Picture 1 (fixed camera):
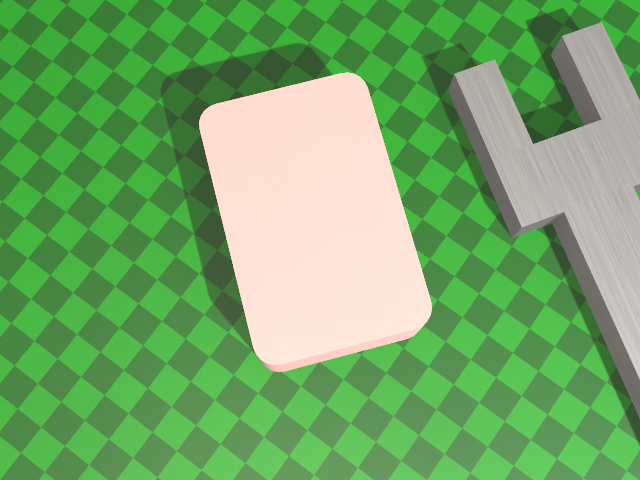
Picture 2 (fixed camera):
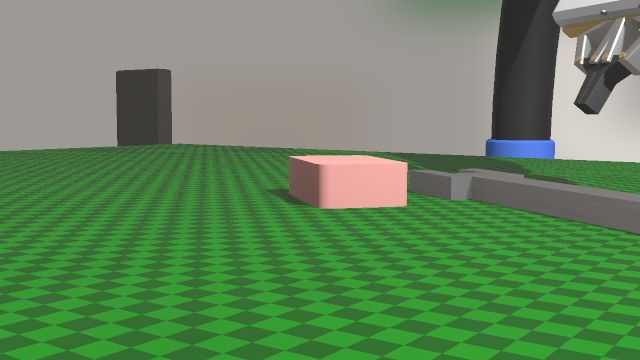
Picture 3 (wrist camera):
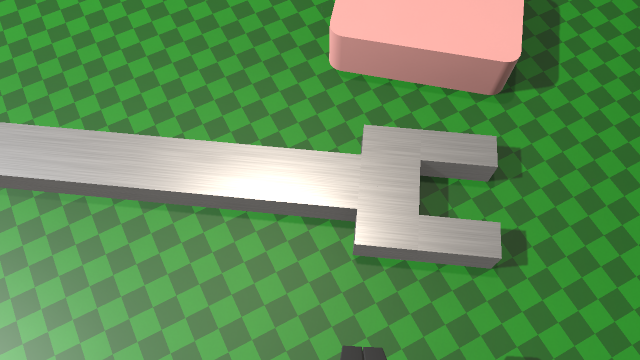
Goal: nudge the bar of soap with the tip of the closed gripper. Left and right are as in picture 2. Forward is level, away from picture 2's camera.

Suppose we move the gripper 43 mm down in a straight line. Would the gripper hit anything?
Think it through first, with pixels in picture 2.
Path of the gripper's tip: (585, 109) to (583, 172)
Height above the table: 58 mm to 14 mm
Nothing is in the way.
Answer: No
